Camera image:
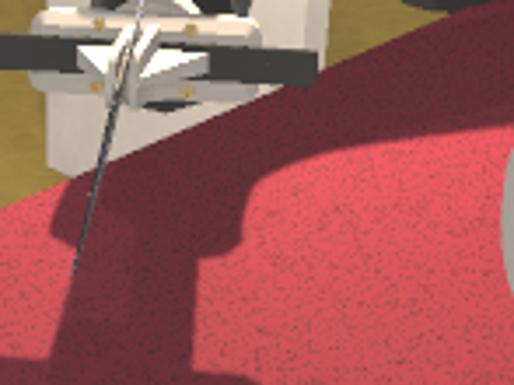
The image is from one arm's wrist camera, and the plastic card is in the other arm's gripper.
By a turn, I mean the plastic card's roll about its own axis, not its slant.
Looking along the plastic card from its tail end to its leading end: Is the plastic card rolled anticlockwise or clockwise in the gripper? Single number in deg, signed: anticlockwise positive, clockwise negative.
11

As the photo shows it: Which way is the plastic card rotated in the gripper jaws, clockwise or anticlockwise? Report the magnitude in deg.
11 degrees clockwise

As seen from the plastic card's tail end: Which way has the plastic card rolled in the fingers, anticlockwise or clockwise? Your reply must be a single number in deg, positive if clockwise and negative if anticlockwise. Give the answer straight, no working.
-11
